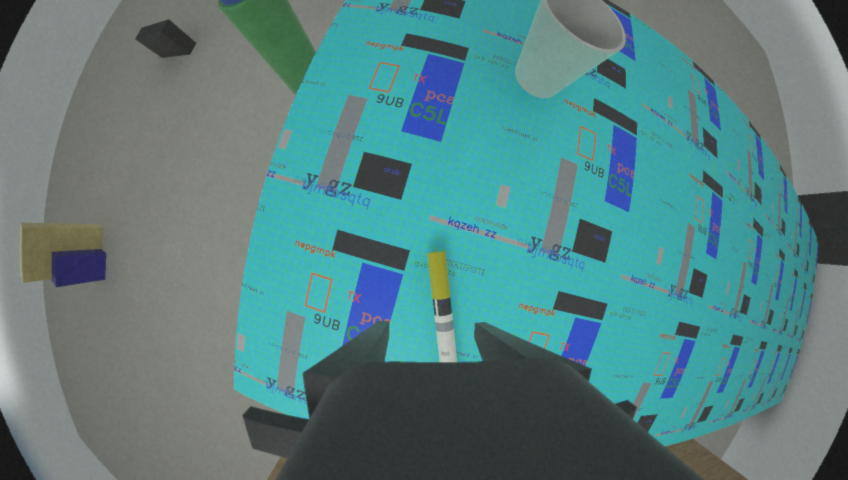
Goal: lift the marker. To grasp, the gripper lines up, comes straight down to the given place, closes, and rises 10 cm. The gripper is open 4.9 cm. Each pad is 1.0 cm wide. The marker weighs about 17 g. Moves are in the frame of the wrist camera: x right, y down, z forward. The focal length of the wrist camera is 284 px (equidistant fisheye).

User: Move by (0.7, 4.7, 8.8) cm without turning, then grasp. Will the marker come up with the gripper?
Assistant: Yes

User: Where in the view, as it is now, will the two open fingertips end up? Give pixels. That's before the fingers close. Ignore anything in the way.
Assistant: (409, 348) and (463, 348)
